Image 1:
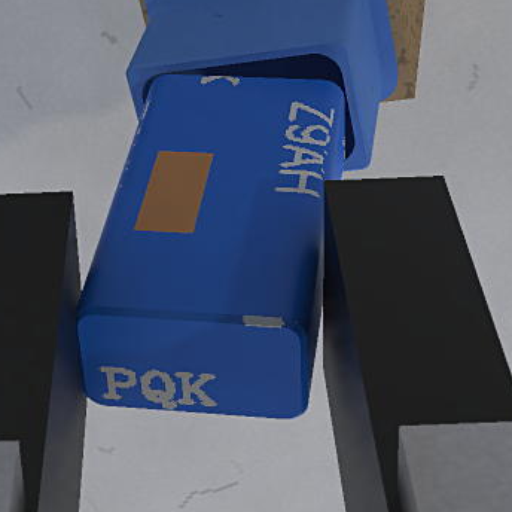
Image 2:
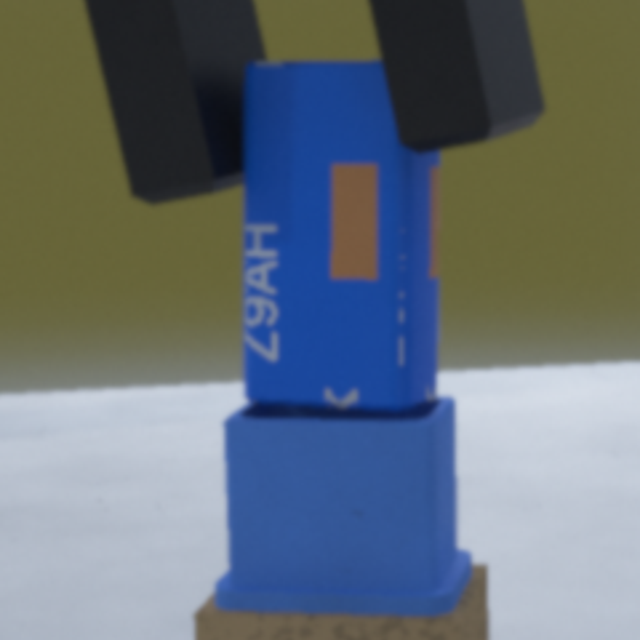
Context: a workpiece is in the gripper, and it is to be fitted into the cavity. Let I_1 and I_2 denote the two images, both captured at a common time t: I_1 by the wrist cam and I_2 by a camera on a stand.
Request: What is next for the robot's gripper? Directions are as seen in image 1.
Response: Swing the workpiece's rear end 5.2° towards the camera, pivoting on its tip. Roll it 10.3° counterclockwise, as seen from its rear end. Then slide it straight in.
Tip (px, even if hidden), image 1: [248, 122]
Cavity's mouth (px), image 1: [247, 119]
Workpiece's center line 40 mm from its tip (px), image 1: [197, 335]
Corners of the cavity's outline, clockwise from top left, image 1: [136, 76], [337, 50], [359, 161], [164, 182]
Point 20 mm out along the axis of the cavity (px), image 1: [223, 201]
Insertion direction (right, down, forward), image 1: [0.18, -0.54, 0.82]
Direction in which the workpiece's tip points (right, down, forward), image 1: [0.17, -0.61, 0.77]
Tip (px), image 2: [341, 401]
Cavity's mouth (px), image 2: [342, 407]
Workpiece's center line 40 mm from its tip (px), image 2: [343, 102]
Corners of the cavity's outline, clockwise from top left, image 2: [234, 417], [265, 394], [445, 397], [425, 421]
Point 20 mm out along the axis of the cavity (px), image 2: [338, 260]
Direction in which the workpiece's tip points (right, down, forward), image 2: [-0.02, 1.00, 0.08]
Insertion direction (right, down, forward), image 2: [0.01, 0.98, 0.17]
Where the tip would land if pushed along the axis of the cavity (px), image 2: [341, 407]
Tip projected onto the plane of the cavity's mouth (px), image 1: [249, 119]
